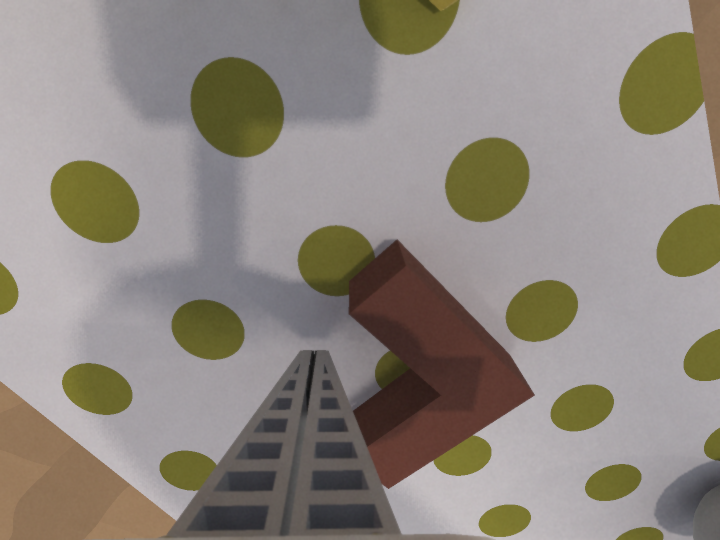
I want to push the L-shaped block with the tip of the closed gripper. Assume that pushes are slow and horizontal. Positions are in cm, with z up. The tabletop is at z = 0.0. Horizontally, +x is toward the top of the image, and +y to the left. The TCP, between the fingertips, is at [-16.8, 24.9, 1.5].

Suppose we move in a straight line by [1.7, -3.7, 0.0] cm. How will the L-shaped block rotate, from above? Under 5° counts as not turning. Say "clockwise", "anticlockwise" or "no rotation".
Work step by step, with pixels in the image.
The push goes from [314, 362] to [420, 322].
In the image, it goes mostly right.
The center of mass is at [426, 373]. Projected to the push's height, it's at [428, 378].
The push's line passes above the center of mass.
Pushing right, above the center of mass, turns it clockwise.
Answer: clockwise

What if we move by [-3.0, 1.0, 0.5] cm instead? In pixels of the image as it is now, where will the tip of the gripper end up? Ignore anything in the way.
[292, 434]

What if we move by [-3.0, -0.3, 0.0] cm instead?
[327, 423]

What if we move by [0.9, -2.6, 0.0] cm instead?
[387, 341]
